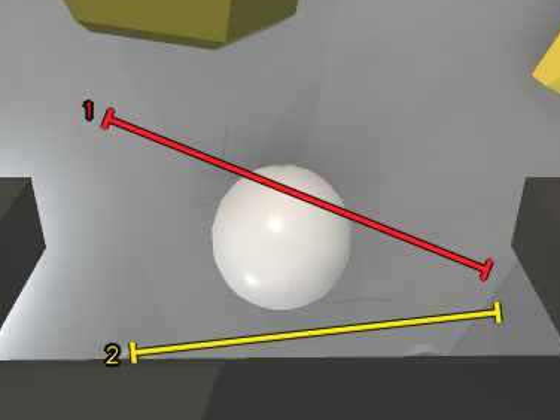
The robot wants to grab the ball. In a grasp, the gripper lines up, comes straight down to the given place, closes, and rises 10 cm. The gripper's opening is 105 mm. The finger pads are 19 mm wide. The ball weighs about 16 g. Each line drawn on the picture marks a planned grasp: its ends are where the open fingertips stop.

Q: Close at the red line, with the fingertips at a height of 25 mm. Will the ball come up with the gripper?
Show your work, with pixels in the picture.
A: Open fingertips: [107, 118] and [486, 269]
Way in: clear.
The fingers overlap it by 9 mm from their tips.
They meet a corner or a slope.
That's too steep for friction to hold.
Answer: No.
